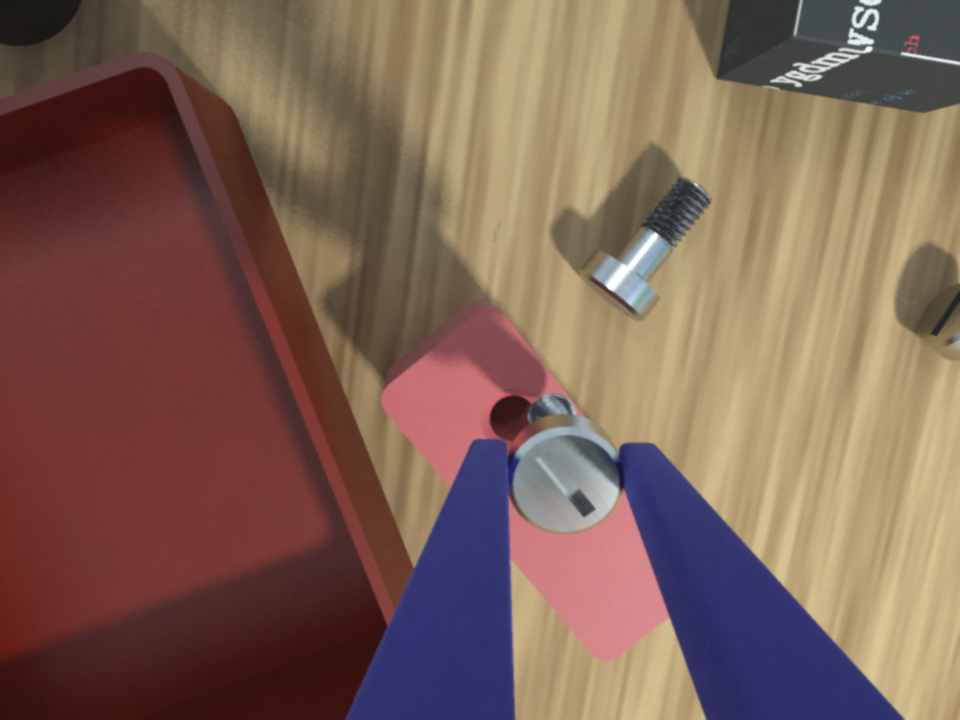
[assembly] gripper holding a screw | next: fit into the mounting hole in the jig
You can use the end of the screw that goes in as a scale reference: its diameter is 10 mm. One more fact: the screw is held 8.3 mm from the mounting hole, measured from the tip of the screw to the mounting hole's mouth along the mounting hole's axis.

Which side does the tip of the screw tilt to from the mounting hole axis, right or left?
Right
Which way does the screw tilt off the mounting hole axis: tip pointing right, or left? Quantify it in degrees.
Right, 6 deg
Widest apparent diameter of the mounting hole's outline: 48 px
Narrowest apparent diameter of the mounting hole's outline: 46 px
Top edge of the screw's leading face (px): [552, 393]
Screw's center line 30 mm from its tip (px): [565, 479]
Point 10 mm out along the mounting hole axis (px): [520, 432]
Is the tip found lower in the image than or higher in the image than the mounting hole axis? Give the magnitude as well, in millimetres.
Higher, 2.9 mm
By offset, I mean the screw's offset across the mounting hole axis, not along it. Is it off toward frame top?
Yes
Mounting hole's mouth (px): [514, 420]
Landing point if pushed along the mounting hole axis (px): [545, 406]
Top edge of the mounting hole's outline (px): [514, 397]
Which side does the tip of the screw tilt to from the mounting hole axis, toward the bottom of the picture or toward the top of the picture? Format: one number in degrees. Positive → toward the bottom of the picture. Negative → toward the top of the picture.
-7
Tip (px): [552, 415]
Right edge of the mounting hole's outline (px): [537, 420]
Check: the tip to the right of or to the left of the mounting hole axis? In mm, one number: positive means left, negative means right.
-6.7
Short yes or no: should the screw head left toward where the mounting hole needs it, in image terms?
Yes
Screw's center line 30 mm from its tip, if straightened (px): [584, 459]
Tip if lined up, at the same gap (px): [519, 430]
